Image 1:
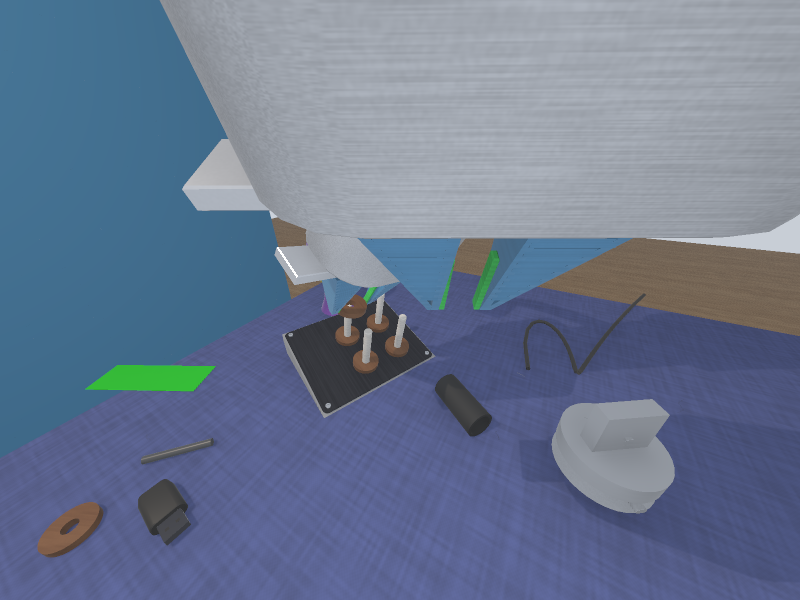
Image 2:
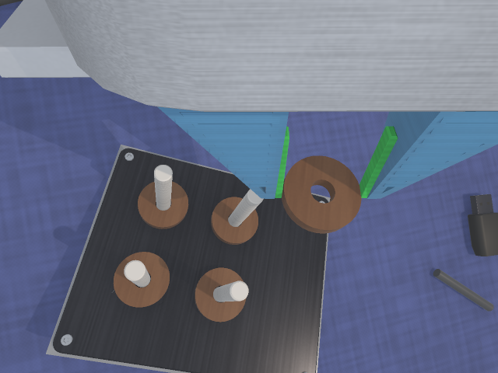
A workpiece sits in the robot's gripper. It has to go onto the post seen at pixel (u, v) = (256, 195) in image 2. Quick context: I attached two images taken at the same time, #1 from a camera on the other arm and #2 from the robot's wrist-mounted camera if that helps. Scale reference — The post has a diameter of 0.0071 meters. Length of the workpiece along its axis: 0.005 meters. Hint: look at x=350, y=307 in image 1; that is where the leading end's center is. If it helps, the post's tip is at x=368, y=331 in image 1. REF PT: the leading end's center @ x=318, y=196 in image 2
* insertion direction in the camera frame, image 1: [-0.13, 0.74, 0.66]
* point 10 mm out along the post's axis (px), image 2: x=262, y=187
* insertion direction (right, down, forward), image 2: [-0.23, 0.33, 0.92]
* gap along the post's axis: 29.1 mm
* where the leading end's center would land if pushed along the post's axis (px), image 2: x=287, y=217
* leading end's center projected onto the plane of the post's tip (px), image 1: x=349, y=332
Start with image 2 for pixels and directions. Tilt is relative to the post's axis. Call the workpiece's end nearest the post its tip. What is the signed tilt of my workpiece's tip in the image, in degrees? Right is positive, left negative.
7°
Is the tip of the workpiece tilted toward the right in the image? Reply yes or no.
yes
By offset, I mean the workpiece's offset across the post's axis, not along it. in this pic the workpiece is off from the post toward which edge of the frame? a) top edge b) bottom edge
b
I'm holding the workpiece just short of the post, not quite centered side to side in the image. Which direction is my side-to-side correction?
Leftward.
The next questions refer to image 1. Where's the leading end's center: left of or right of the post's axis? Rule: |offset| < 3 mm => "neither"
left
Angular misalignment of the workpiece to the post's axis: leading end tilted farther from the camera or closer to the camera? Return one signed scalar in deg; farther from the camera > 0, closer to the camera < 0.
-4
